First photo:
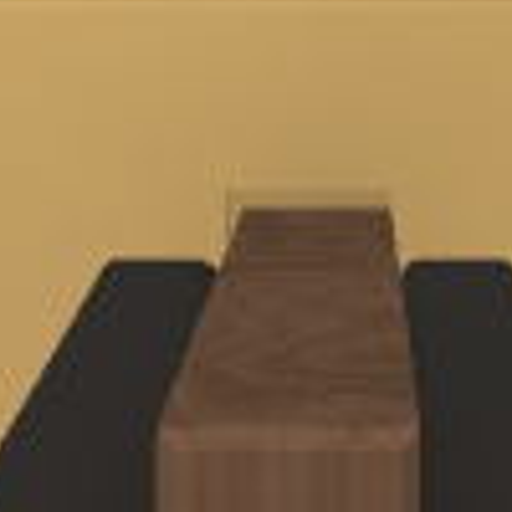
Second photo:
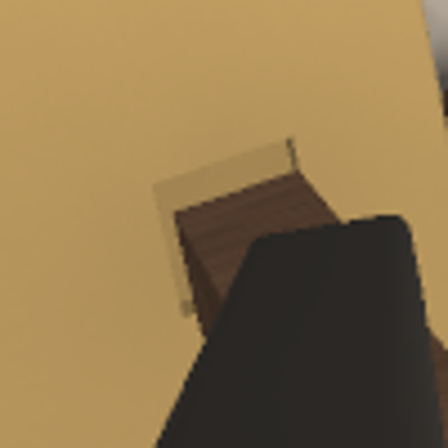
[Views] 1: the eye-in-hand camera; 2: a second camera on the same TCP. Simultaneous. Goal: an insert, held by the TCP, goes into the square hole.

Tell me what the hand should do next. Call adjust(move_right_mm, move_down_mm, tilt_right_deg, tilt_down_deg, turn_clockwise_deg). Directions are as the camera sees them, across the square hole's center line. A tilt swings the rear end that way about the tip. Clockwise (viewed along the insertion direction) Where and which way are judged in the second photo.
adjust(0.0, -0.5, 0, 0, 0)
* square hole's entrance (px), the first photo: (310, 273)
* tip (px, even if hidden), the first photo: (317, 282)
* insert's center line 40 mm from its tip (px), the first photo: (299, 459)
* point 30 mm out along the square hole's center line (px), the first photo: (296, 385)
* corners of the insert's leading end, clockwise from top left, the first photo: (254, 216), (380, 216), (380, 348), (253, 348)
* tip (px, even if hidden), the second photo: (247, 246)
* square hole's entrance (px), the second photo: (237, 226)
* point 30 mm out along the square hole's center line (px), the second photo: (378, 435)
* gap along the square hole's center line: 2 mm
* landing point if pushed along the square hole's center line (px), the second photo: (238, 233)
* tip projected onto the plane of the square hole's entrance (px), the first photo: (317, 275)
